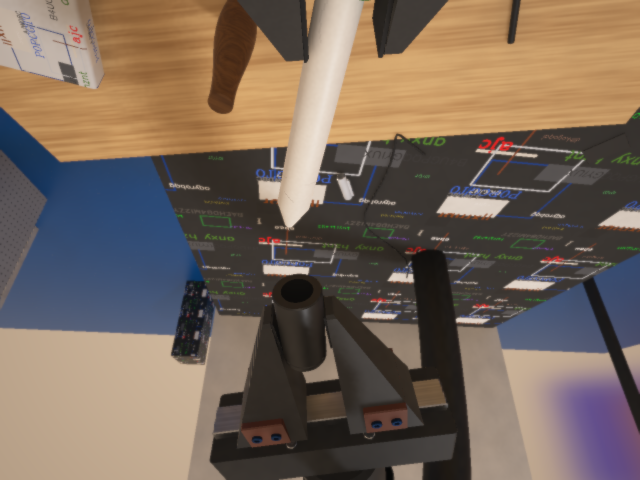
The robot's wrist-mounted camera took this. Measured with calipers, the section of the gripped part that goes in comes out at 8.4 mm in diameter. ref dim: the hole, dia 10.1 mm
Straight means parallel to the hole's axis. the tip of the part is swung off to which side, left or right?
left
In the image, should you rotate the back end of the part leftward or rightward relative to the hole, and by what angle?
Leftward, 15°
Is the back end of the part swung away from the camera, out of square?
No
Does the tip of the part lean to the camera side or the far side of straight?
It leans to the far side, by 8°.
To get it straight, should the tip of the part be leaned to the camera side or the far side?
Lean it 8° to the camera side.
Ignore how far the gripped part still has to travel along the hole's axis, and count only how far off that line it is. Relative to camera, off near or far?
Far
